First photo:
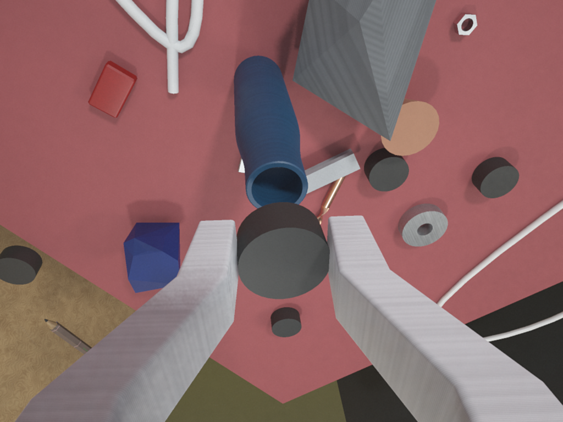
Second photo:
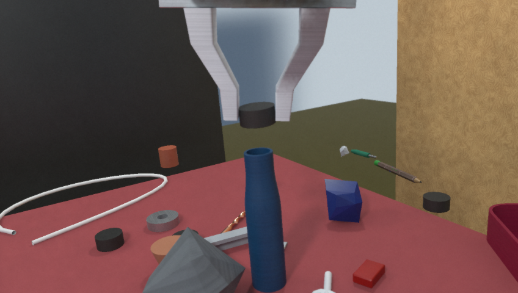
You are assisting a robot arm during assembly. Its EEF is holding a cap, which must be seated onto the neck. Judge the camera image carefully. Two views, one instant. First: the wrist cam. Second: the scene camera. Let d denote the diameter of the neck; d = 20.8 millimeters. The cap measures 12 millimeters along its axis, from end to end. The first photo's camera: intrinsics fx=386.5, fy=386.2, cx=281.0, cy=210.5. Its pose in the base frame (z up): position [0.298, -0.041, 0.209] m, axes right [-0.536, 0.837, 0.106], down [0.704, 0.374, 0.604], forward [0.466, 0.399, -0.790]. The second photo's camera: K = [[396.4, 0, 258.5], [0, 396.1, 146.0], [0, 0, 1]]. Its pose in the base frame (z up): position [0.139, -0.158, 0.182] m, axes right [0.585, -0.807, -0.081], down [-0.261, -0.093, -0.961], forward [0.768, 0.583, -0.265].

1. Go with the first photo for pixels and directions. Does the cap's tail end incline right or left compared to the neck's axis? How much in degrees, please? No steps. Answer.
2° right

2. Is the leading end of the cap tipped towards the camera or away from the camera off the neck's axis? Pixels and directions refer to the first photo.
away

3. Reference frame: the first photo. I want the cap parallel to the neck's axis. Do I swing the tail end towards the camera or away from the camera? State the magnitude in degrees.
3° away

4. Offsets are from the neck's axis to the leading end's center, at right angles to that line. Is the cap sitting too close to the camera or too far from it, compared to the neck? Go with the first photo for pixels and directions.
Too far

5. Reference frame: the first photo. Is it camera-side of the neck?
No.

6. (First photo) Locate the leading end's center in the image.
[279, 237]

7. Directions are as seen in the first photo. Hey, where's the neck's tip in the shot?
[277, 189]

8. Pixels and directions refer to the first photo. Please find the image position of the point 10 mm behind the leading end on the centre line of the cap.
[284, 259]

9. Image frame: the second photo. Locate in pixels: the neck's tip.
[258, 151]

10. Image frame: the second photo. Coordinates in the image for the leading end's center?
[258, 123]

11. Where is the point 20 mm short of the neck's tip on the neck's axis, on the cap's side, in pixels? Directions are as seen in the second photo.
[255, 123]

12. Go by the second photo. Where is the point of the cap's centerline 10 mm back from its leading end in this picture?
[256, 109]

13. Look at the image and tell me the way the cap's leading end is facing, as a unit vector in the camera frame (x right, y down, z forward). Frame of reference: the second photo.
[0.11, 0.94, 0.32]

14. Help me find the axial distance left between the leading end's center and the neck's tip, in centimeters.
1.93

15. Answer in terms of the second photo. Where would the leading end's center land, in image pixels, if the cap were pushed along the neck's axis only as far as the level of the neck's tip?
[260, 149]

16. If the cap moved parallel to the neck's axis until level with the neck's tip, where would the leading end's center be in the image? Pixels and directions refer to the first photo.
[273, 200]

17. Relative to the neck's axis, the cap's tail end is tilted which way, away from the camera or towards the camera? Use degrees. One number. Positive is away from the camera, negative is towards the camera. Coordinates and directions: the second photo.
-3

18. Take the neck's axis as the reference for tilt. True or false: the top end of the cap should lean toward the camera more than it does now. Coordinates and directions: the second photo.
False
